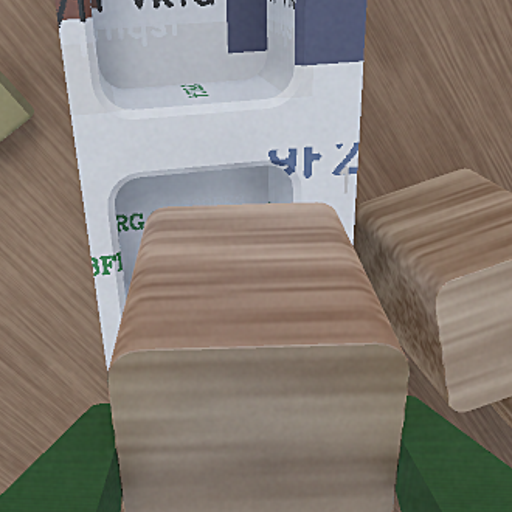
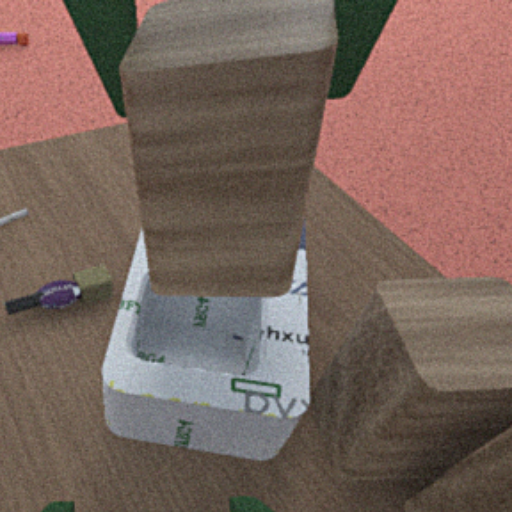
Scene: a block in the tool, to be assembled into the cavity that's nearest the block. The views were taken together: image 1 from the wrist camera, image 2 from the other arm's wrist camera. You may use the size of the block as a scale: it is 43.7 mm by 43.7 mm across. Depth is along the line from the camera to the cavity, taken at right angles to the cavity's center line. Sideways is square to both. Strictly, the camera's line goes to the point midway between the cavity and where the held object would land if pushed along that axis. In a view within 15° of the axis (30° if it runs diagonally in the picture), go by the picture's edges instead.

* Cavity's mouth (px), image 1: (209, 257)
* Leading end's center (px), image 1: (242, 292)
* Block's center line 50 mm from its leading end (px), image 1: (254, 427)
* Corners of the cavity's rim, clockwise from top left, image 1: (111, 182), (295, 164), (293, 322), (131, 343)
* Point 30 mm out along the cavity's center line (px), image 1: (230, 309)
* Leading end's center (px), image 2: (223, 252)
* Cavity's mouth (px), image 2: (199, 317)
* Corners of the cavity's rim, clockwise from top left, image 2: (149, 268), (264, 283), (260, 375), (127, 355)
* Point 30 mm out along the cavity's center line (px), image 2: (213, 250)
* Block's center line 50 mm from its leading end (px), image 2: (227, 72)
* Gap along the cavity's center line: 27.6 mm
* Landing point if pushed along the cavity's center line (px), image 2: (209, 313)
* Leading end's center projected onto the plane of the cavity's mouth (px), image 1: (222, 246)
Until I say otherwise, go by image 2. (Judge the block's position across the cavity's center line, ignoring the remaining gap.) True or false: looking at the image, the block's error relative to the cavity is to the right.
True
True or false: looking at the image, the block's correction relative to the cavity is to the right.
False
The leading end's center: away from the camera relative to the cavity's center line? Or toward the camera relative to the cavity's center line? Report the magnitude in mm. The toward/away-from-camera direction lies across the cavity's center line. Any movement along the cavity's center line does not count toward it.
Away, 3.1 mm
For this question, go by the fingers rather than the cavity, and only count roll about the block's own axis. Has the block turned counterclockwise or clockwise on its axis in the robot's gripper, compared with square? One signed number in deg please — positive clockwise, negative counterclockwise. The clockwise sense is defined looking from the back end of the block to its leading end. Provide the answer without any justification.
0
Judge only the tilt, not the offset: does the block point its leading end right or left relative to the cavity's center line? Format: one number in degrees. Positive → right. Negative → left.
10
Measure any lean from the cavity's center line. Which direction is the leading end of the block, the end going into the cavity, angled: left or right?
right
